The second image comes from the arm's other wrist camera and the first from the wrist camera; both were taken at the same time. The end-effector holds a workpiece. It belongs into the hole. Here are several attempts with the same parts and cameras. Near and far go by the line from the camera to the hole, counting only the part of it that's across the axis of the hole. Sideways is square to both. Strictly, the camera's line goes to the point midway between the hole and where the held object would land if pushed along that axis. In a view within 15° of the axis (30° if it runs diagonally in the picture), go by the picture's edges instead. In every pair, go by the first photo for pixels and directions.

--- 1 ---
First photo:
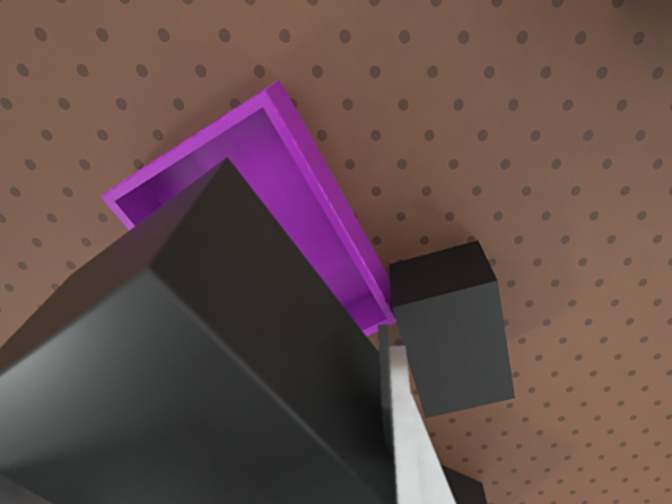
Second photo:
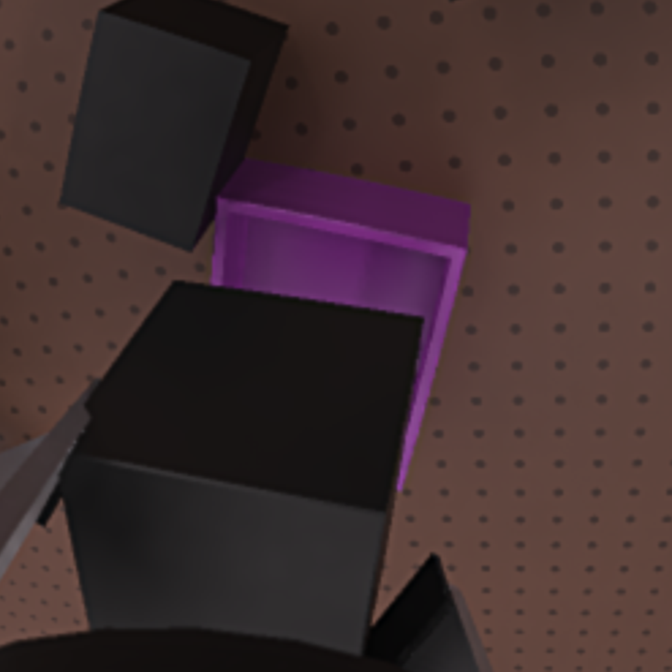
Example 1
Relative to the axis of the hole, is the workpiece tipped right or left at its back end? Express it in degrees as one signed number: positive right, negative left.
2
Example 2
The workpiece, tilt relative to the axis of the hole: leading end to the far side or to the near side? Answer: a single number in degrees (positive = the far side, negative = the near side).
-1
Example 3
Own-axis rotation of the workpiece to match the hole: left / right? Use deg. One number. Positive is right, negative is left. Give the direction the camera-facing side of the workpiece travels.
4
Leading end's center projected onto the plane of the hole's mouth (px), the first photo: (268, 273)
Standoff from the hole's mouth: 28 mm

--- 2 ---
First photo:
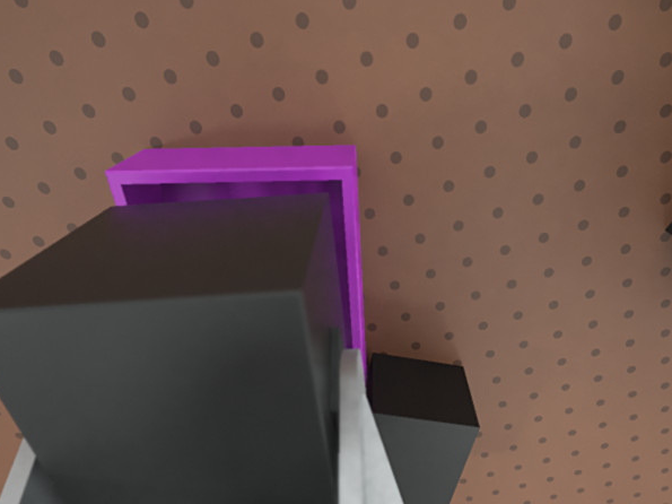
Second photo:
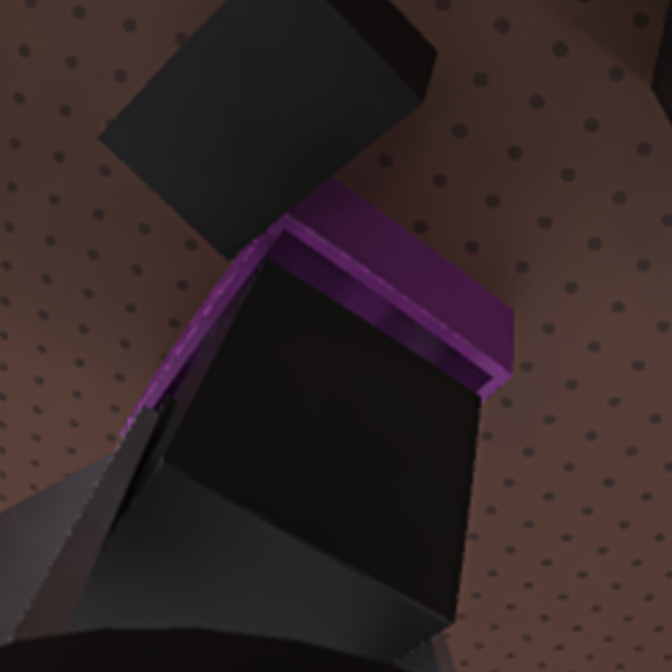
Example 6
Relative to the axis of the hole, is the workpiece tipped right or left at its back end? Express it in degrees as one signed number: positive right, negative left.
-1
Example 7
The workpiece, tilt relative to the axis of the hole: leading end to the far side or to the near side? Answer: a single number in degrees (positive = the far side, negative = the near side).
1
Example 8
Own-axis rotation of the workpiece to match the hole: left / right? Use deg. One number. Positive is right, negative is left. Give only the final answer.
2
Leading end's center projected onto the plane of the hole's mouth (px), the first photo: (257, 318)
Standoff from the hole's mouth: 7 mm
